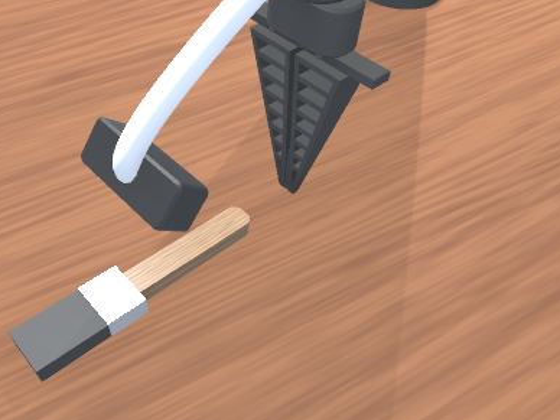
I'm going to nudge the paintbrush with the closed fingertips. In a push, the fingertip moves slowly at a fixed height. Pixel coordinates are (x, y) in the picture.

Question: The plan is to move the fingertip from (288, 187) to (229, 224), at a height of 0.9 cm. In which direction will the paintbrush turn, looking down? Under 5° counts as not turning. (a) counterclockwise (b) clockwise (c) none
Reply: c
